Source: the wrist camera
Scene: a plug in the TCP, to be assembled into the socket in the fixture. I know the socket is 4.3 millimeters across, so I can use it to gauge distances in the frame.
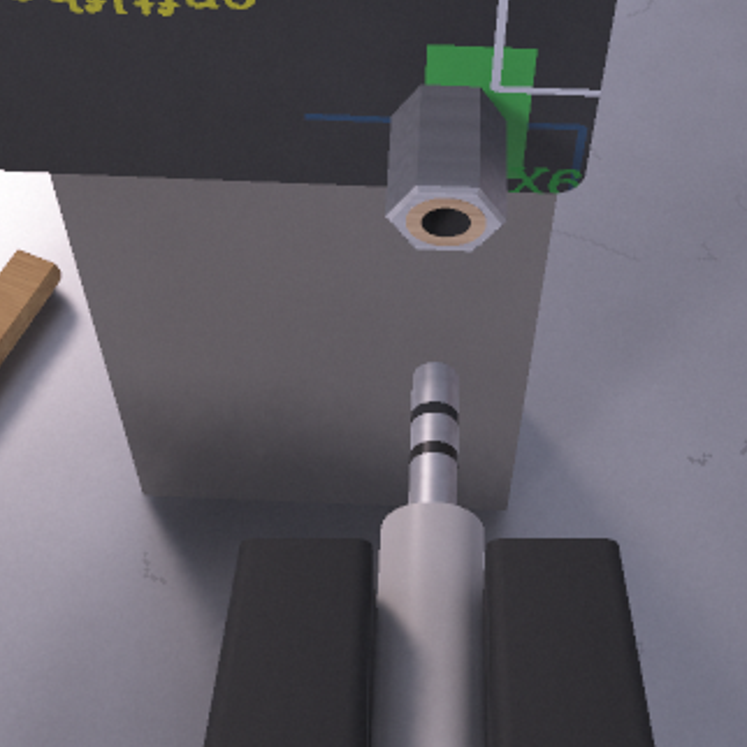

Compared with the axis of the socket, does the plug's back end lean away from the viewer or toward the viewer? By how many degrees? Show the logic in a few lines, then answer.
If it were straight, the plug would be seen about 60° from end-on
It's seen about 52° from end-on
Its back end leans 60 - 52 = 8° toward the viewer, so its tip points away from the viewer
Answer: toward, 8°
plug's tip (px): [435, 371]
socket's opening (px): [446, 222]
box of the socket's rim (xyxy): [421, 207, 471, 237]
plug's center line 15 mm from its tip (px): [432, 544]
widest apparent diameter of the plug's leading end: 31 px
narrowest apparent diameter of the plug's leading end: 20 px
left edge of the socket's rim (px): [420, 221]
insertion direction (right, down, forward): [0.03, -0.75, 0.66]
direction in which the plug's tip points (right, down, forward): [0.02, -0.64, 0.77]
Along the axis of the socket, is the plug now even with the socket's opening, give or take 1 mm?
no
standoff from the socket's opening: 14.4 mm
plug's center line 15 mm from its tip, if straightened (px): [429, 558]
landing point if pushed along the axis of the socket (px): [440, 221]
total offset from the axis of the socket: 0.5 mm
